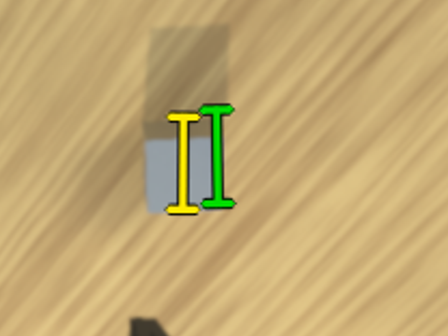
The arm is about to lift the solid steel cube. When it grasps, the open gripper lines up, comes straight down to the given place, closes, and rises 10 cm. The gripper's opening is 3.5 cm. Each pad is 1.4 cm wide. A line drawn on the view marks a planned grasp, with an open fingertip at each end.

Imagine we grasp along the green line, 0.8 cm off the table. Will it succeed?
Yes.
